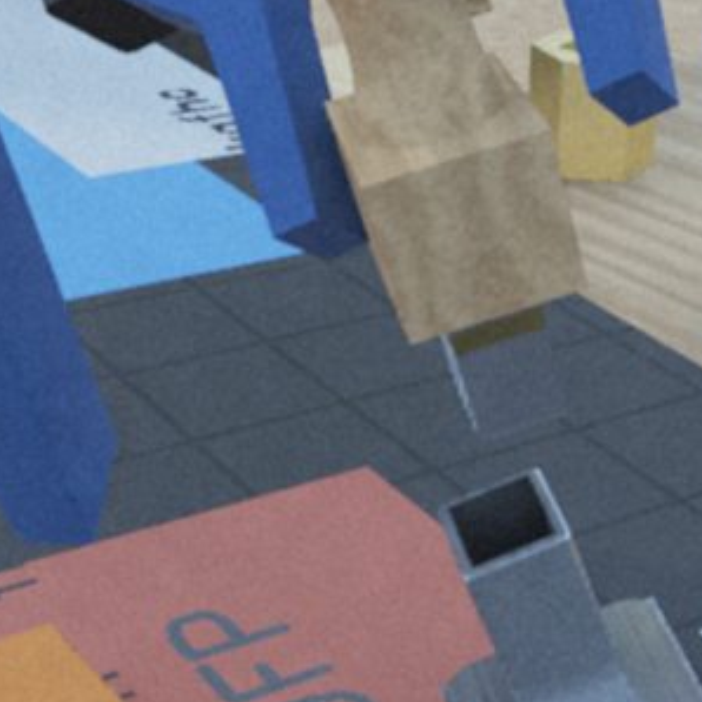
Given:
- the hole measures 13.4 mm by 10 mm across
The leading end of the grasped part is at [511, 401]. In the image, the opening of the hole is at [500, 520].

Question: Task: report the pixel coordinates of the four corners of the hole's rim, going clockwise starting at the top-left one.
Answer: [447, 507], [528, 474], [557, 533], [471, 569]
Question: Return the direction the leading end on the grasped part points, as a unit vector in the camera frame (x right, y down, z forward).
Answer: [0.20, 0.75, 0.63]
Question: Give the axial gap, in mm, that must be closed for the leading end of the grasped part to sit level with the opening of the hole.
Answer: 12.9 mm
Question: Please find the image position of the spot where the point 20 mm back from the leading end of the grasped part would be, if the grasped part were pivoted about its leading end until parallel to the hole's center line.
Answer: [446, 233]
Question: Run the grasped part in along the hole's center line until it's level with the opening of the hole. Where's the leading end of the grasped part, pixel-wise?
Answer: [548, 497]
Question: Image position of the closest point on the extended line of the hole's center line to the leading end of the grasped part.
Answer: [461, 425]
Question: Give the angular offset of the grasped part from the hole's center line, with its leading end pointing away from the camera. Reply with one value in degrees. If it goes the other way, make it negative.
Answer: 0
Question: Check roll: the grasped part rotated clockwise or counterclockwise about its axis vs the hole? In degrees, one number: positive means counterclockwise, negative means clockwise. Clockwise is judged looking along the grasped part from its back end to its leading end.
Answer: 0
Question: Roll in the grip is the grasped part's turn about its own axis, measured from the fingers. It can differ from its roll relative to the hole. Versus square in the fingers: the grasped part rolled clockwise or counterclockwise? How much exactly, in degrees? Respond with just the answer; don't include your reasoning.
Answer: 22° counterclockwise
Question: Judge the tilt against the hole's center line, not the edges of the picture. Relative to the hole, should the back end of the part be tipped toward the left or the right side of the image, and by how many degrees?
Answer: Toward the left side, 5 degrees
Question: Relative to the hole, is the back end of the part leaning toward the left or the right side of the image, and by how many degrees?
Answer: Toward the right side, 5 degrees
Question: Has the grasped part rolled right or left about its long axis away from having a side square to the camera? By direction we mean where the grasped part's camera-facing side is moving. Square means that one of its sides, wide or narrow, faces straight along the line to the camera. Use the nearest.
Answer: Right
